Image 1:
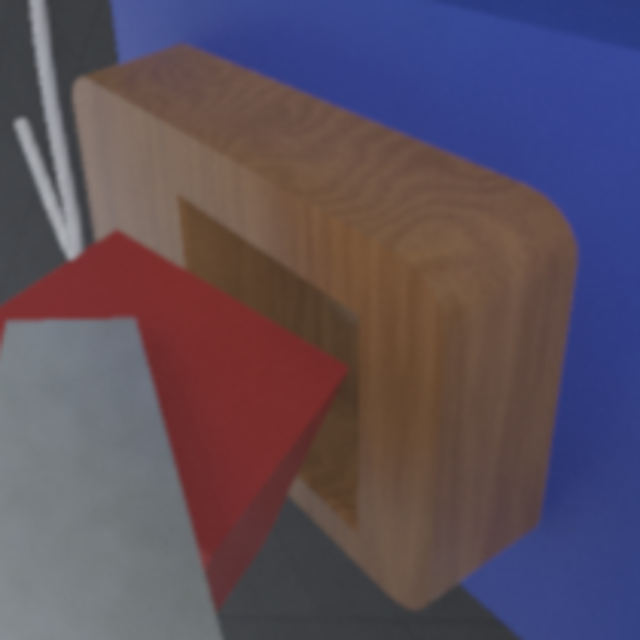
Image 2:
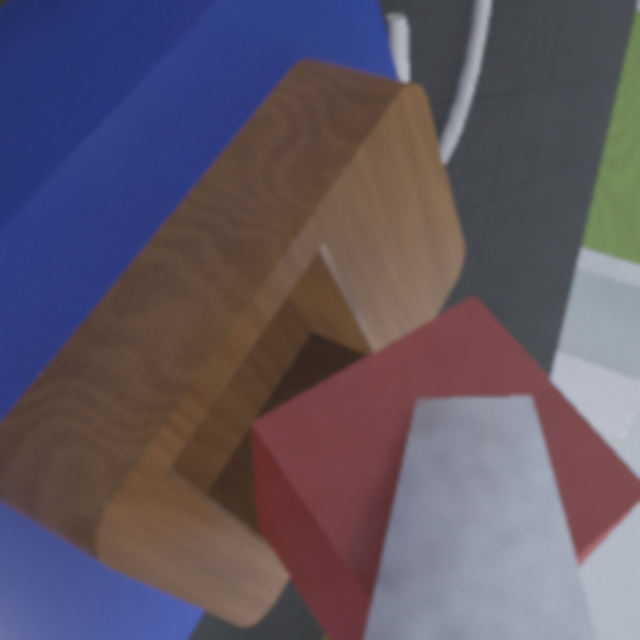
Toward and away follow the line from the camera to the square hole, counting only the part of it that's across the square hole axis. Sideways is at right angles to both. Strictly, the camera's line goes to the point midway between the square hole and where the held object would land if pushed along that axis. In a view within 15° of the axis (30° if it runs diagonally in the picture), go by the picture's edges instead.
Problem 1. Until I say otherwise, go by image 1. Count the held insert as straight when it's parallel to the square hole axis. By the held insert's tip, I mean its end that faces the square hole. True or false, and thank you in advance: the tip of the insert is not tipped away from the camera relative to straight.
False
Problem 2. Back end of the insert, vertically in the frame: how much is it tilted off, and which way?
12°, down
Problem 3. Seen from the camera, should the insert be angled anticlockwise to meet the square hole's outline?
Yes
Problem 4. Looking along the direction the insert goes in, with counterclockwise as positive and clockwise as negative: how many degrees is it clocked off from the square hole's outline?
-16°
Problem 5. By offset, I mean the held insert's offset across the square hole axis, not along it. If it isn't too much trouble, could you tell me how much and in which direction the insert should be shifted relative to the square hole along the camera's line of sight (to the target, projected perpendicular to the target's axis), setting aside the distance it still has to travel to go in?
3.0 mm toward the camera
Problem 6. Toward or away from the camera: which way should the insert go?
Toward the camera
